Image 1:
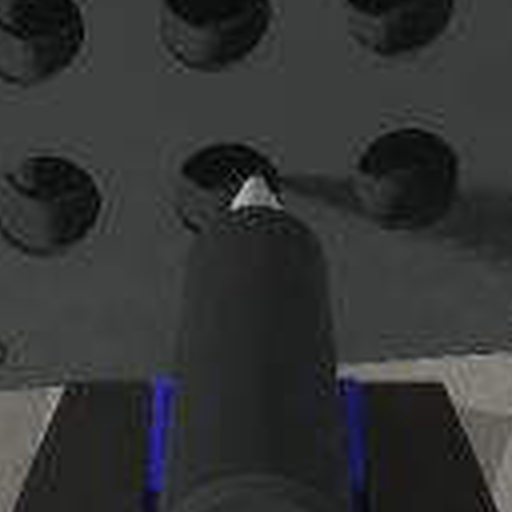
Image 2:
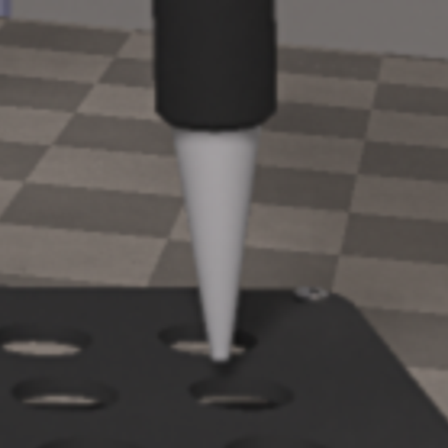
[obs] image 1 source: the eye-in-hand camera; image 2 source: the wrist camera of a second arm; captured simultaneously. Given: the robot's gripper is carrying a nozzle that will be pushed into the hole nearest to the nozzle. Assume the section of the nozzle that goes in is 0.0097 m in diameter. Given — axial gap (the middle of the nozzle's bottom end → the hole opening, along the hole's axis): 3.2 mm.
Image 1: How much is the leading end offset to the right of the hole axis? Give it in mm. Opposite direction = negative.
3.0
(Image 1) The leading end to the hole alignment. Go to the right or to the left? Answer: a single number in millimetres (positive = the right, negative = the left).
-3.0
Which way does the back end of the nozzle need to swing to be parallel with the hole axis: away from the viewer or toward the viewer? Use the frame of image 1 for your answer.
away
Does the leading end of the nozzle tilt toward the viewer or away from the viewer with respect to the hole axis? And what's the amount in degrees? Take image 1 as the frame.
5 deg away
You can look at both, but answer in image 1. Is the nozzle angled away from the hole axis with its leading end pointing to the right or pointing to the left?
right
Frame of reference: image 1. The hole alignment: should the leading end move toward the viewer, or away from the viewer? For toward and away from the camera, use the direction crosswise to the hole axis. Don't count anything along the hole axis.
away
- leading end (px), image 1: (255, 185)
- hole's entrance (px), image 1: (227, 193)
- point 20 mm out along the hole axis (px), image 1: (235, 272)
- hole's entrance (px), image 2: (241, 392)
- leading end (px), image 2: (220, 356)
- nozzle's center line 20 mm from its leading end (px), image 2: (217, 181)
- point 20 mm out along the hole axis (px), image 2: (254, 215)
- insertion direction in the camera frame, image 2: [-0.10, 0.96, 0.27]
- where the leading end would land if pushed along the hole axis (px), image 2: (218, 384)
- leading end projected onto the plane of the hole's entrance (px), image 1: (253, 173)
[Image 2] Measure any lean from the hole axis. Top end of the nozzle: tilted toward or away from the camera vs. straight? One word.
toward
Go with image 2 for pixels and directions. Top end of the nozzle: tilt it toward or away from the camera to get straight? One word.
away
